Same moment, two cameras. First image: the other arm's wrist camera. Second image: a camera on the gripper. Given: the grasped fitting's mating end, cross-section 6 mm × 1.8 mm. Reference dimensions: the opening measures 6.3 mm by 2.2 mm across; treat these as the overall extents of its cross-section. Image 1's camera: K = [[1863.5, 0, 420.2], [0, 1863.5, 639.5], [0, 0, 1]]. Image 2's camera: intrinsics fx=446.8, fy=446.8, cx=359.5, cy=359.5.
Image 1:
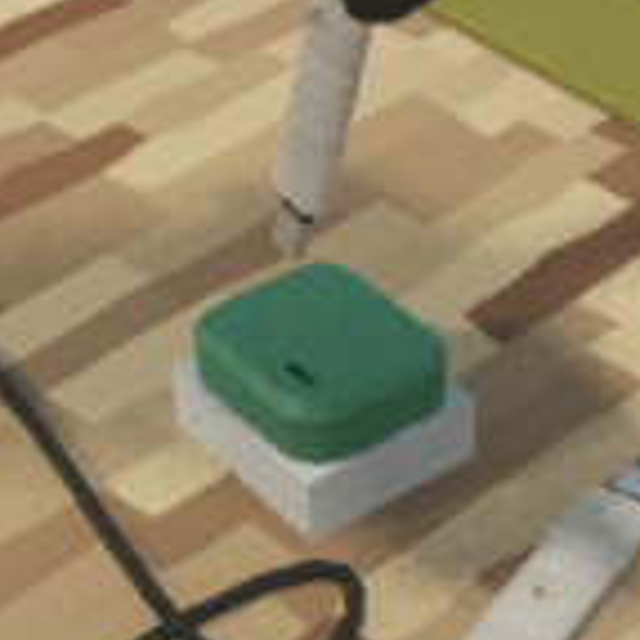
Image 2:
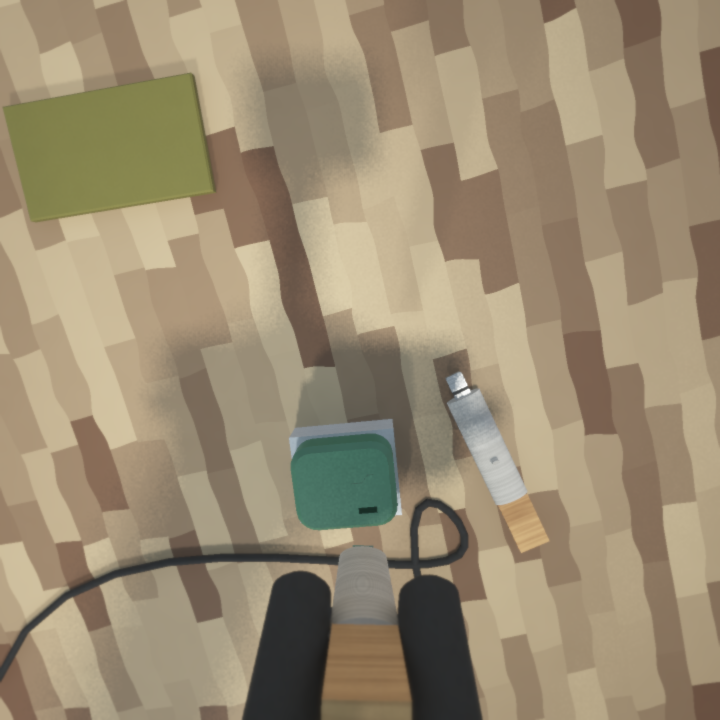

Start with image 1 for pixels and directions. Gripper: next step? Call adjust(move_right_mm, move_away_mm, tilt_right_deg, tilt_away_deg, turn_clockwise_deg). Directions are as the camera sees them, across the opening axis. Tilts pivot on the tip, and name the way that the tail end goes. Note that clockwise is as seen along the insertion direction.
adjust(1.0, -0.7, -15, -6, -7)
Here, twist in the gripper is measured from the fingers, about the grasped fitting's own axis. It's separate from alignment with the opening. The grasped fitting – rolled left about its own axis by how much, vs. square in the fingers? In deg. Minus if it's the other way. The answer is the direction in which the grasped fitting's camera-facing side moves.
0
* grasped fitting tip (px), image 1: x=287, y=249
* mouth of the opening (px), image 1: x=302, y=373
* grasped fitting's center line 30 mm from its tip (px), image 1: x=333, y=50
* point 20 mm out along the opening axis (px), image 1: x=295, y=262
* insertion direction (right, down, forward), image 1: [0.01, 0.70, 0.72]
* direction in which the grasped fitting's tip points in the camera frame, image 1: [-0.25, 0.76, 0.61]
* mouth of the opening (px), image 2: x=368, y=510
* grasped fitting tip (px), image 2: x=362, y=548
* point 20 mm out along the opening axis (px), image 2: x=366, y=543
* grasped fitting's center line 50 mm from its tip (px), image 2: x=364, y=629
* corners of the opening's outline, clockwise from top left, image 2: x=358, y=508, x=377, y=506, x=377, y=512, x=359, y=514
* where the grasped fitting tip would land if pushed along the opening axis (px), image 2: x=364, y=511
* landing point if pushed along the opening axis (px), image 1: x=296, y=371
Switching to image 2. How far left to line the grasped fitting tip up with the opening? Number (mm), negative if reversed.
-1.1
